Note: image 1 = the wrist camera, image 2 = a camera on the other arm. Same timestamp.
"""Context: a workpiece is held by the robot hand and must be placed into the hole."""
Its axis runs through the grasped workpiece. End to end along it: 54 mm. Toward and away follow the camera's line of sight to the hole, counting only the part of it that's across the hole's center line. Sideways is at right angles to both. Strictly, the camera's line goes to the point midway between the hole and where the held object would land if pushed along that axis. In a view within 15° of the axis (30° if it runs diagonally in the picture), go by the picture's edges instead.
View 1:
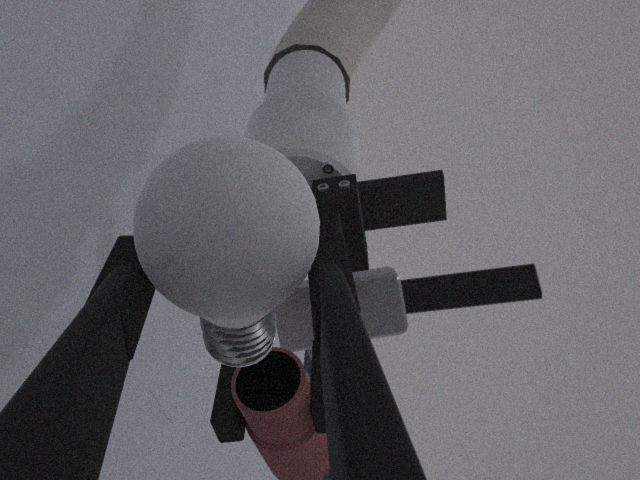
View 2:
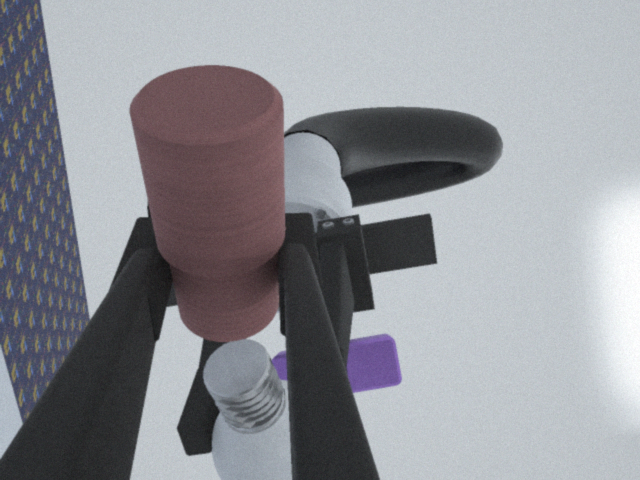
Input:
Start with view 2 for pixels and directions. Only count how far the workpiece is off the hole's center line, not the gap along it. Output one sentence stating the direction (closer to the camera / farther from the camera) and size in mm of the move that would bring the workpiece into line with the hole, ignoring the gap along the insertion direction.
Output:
Move it 3 mm closer to the camera.

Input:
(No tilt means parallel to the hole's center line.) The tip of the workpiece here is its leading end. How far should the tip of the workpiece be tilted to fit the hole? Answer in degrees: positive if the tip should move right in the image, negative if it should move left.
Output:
+12°
